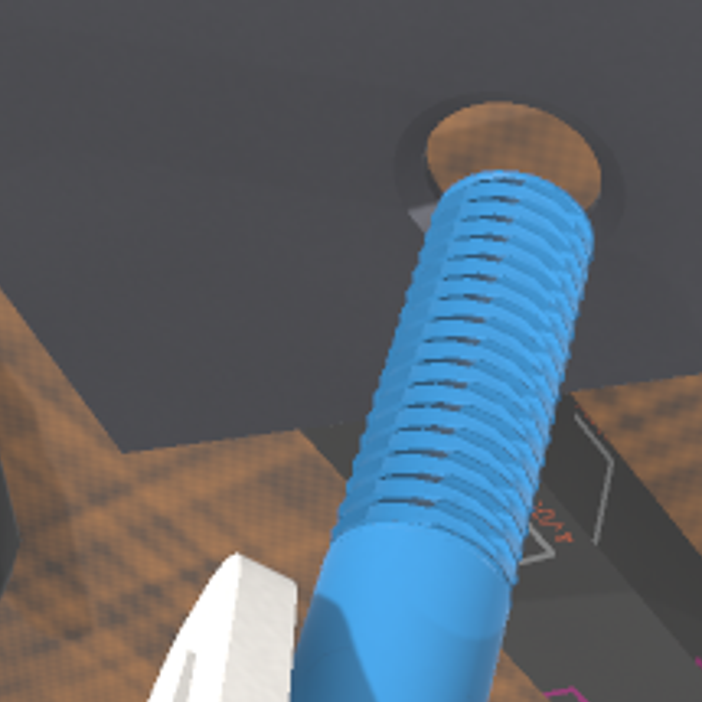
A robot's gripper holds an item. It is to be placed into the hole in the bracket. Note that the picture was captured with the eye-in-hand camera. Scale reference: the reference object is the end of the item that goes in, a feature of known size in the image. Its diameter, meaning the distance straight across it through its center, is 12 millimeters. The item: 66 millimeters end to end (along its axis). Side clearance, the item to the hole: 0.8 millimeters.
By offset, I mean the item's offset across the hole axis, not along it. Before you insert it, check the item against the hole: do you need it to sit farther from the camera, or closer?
Farther
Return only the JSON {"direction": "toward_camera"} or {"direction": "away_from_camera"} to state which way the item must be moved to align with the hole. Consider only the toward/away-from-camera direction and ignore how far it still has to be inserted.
{"direction": "away_from_camera"}
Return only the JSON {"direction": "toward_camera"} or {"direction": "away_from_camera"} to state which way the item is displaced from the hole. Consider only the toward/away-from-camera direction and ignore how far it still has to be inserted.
{"direction": "toward_camera"}
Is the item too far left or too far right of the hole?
right
